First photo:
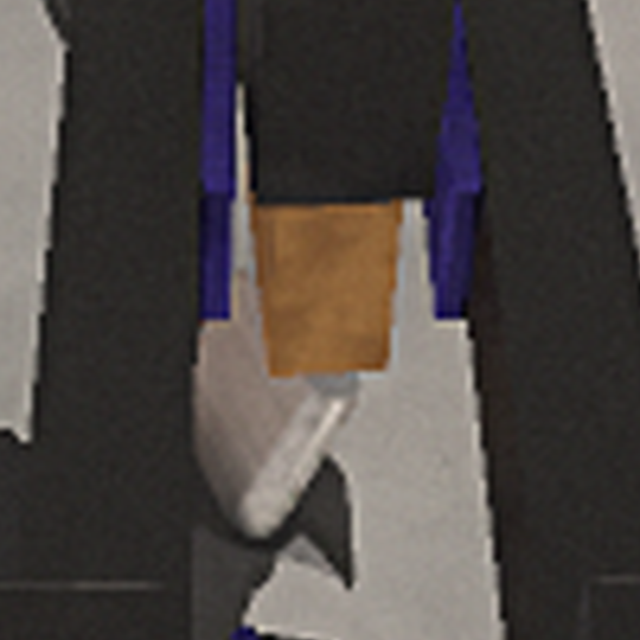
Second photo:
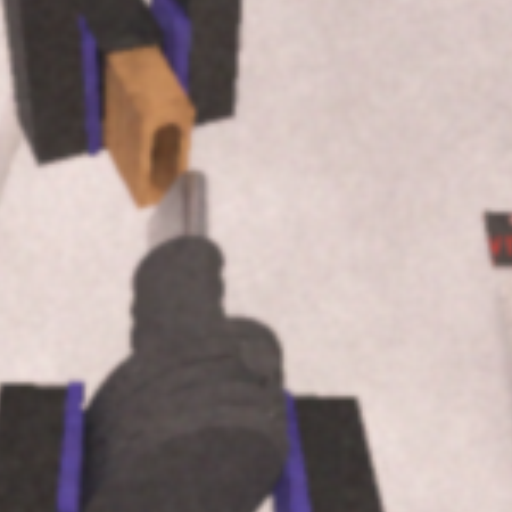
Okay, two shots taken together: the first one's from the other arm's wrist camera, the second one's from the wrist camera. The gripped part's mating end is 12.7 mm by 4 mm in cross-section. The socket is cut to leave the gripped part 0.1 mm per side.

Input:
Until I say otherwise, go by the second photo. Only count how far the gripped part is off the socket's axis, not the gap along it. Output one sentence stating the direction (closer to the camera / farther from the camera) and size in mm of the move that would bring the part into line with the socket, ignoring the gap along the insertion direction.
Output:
Move it 2 mm closer to the camera.

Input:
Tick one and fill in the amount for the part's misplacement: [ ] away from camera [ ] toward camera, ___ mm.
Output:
Away from camera, 2 mm

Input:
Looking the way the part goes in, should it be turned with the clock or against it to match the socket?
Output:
Against it

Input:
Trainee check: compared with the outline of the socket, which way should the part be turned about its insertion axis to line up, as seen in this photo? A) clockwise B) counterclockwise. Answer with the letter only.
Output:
B

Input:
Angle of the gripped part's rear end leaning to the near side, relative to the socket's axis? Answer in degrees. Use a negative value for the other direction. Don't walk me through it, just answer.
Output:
8

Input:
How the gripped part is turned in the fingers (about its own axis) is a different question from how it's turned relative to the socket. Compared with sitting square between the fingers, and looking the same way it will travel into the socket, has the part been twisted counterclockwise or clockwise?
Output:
clockwise

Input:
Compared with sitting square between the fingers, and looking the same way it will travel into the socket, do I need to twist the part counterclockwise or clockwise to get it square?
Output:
counterclockwise

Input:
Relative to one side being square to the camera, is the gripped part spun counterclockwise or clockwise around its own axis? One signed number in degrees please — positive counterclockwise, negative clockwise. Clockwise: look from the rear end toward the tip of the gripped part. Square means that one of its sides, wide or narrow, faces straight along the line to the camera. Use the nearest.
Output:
-27

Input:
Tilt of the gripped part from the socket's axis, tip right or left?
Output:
right

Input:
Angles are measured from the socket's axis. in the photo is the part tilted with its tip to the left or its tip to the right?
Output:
right
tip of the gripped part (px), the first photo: (302, 323)
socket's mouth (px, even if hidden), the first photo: (314, 277)
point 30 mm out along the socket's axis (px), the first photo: (292, 605)
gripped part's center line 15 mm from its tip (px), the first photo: (209, 478)
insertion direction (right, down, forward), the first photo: [0.08, -0.86, -0.51]
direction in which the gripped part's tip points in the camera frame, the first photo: [0.43, -0.79, -0.43]
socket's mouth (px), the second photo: (164, 161)
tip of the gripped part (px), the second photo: (177, 200)
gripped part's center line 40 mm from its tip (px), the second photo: (176, 462)
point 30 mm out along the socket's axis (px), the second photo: (255, 327)
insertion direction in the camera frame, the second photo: [-0.39, -0.72, 0.58]
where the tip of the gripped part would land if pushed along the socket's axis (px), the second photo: (162, 172)
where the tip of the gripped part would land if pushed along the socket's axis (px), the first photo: (307, 256)

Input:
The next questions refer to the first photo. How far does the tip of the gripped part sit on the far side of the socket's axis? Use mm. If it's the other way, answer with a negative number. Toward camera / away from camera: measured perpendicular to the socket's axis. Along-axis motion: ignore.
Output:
2
